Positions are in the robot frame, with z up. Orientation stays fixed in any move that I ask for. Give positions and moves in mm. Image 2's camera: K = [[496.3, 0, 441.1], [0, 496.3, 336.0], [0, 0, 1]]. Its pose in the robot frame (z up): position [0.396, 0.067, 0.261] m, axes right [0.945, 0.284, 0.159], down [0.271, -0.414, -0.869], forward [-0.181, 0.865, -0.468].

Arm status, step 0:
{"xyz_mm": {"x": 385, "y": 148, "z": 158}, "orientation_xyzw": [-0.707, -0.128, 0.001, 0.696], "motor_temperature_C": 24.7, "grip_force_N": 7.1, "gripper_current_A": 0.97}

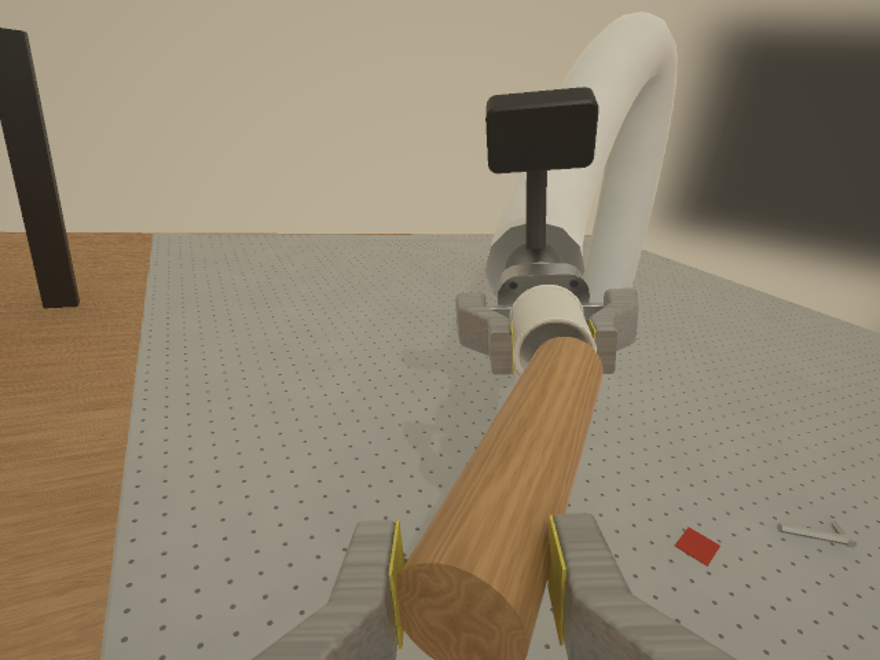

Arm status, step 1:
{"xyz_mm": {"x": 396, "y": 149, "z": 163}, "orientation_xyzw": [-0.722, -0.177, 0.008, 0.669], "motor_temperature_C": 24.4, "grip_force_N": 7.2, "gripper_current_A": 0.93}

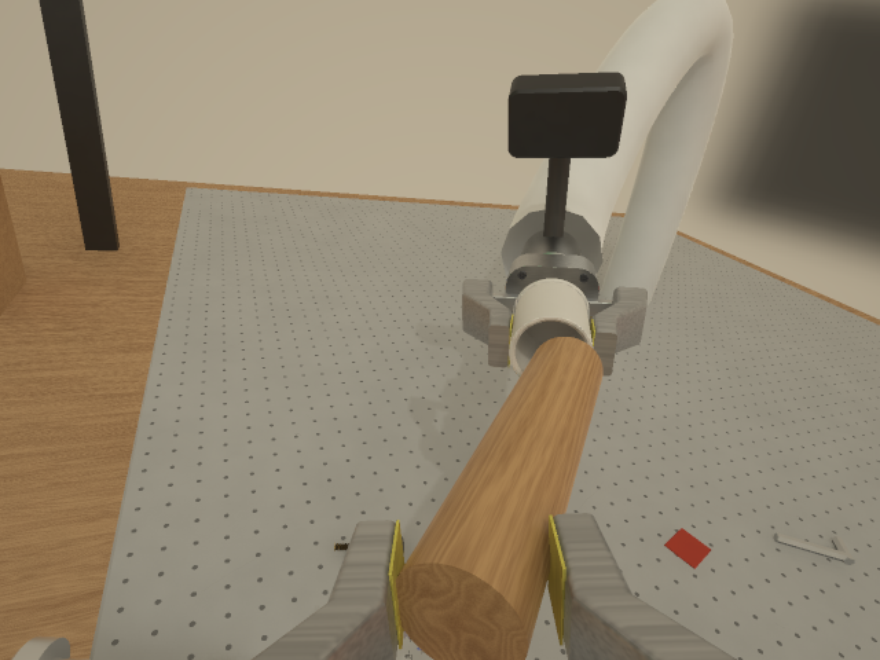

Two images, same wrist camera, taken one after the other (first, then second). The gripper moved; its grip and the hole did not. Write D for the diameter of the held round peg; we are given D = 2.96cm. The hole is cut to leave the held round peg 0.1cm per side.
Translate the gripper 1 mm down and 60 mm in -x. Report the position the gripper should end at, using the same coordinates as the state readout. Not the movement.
{"x": 336, "y": 149, "z": 162}
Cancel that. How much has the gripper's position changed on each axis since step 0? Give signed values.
{"x": 11, "y": 1, "z": 5}
